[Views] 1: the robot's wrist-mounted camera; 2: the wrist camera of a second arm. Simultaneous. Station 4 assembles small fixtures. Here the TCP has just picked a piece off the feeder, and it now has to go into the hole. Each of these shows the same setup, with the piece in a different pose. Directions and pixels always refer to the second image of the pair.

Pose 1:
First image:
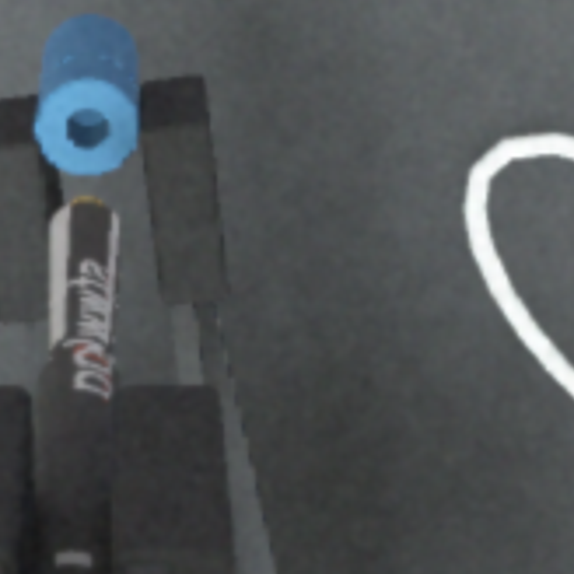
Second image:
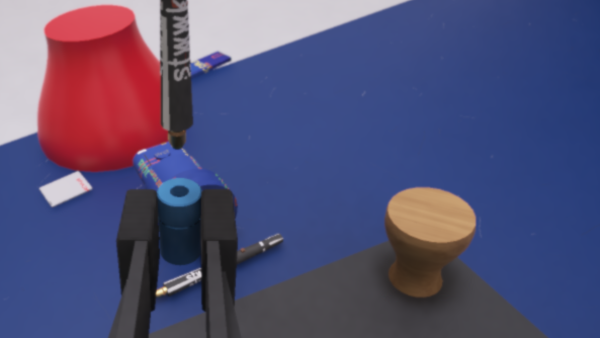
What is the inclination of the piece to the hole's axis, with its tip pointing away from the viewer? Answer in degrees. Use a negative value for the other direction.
0.0

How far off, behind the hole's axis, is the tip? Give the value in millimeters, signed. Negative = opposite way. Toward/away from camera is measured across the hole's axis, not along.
-2

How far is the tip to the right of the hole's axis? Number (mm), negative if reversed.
0
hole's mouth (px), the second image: (179, 190)
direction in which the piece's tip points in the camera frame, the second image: [0.00, 0.78, 0.62]
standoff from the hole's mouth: 16 mm

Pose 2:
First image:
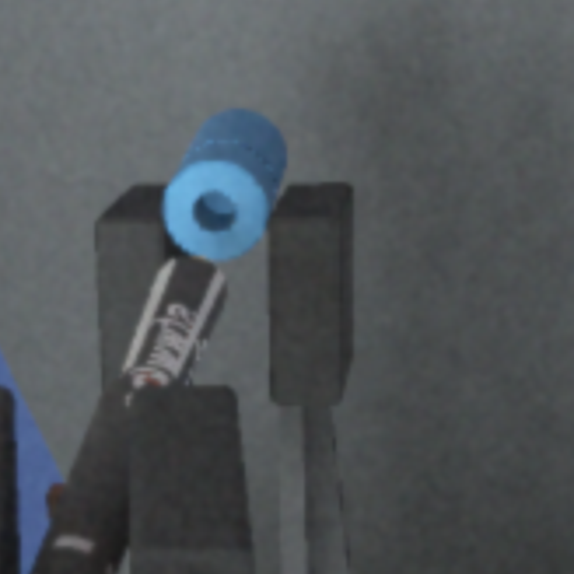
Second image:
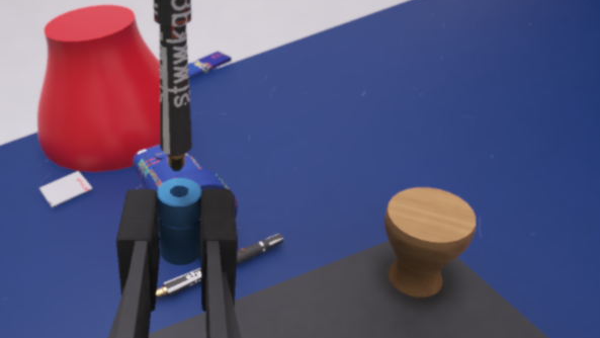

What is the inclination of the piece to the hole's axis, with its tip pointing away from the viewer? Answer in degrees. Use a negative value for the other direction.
0.0

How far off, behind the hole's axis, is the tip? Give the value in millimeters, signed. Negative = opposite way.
-3

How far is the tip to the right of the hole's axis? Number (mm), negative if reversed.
-1
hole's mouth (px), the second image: (179, 190)
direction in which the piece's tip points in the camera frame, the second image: [0.00, 0.78, 0.62]
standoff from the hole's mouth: 10 mm

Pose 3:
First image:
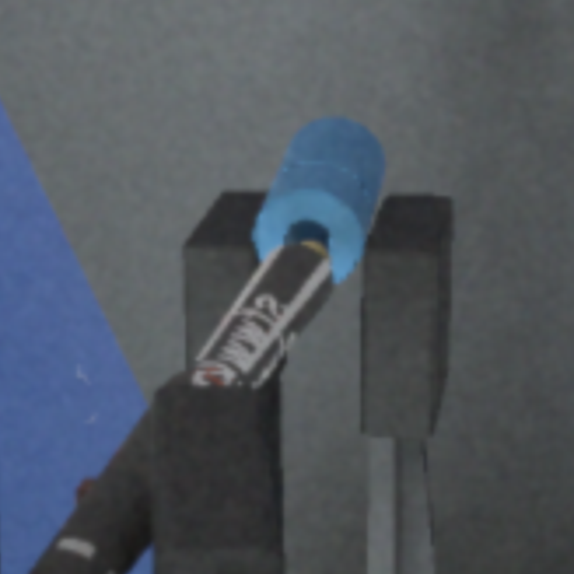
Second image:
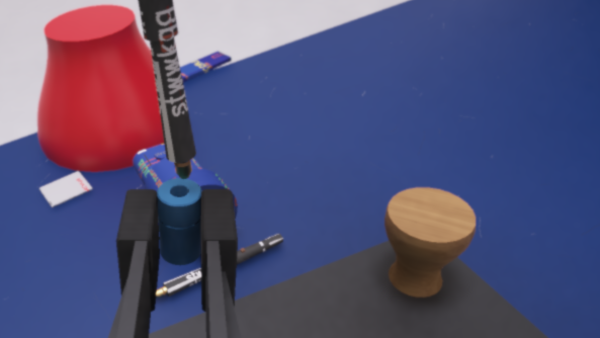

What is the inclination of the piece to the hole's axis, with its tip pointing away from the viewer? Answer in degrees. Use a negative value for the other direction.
-3.3

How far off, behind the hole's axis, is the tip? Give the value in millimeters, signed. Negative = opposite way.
0

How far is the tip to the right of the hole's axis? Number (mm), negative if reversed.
2
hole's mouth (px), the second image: (179, 190)
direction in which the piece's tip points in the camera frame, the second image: [0.13, 0.81, 0.58]
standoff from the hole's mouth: 5 mm

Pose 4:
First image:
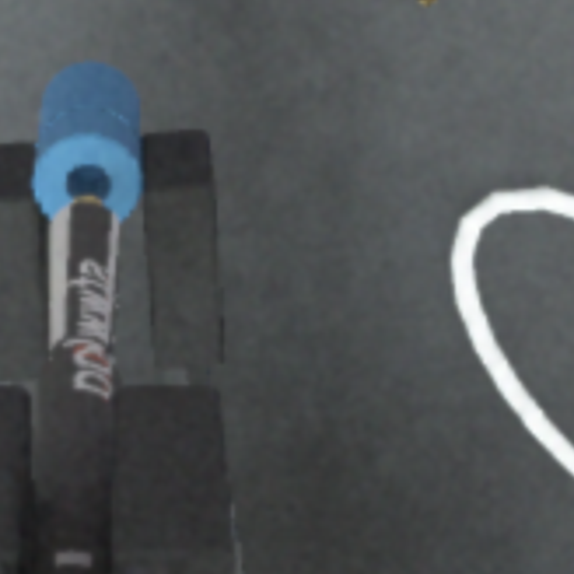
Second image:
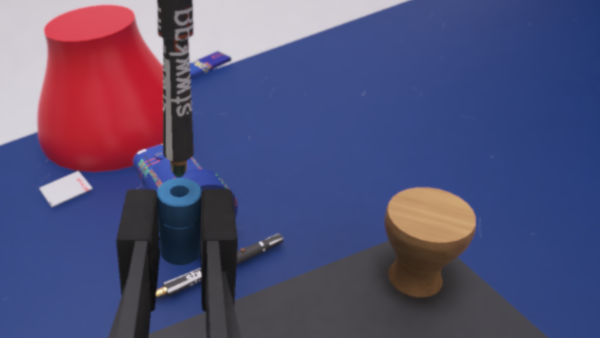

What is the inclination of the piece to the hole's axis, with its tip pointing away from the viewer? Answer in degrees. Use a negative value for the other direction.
0.0

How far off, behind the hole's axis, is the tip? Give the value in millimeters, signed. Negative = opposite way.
0

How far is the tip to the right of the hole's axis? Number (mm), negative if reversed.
0
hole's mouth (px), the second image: (179, 190)
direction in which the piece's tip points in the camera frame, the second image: [0.00, 0.78, 0.62]
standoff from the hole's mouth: 6 mm

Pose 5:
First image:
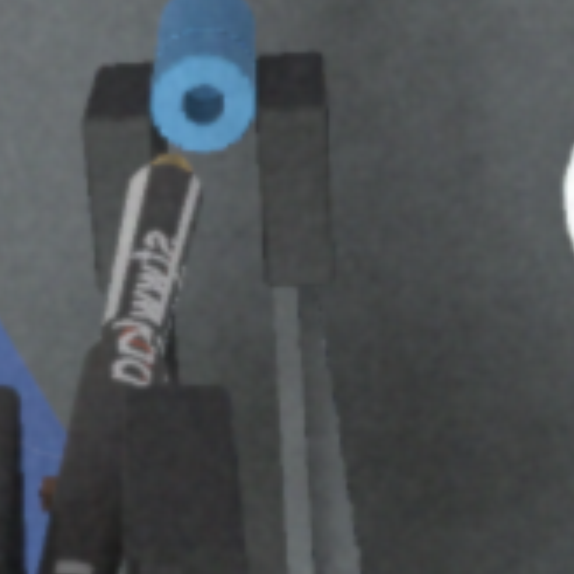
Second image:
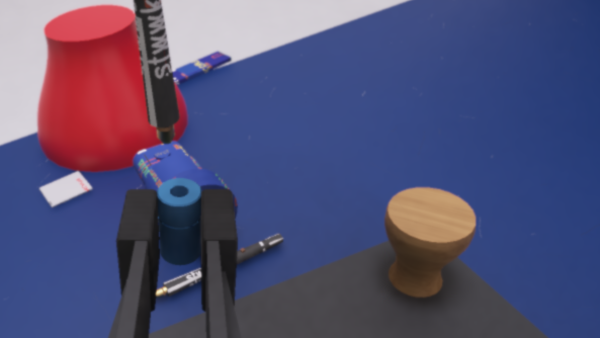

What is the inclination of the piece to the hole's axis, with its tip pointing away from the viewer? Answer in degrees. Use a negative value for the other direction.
2.3

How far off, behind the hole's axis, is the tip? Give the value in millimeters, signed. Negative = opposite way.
1

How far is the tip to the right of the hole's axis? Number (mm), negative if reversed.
-3
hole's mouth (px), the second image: (179, 190)
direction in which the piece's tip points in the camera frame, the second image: [0.08, 0.75, 0.66]
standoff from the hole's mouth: 16 mm
